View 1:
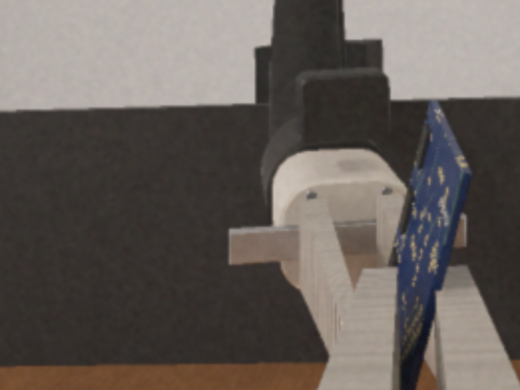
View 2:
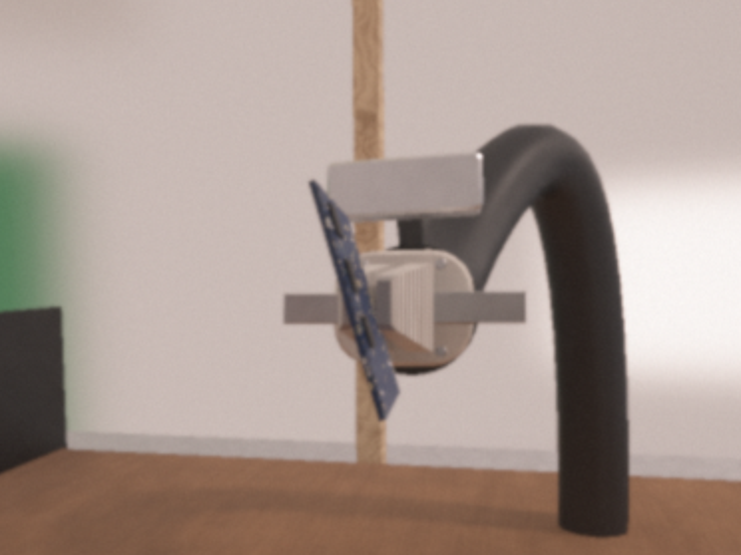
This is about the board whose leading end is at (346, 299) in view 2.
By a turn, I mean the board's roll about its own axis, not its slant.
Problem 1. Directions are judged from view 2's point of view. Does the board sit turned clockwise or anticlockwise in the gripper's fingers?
Anticlockwise
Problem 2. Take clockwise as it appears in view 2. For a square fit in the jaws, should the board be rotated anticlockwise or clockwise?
Clockwise
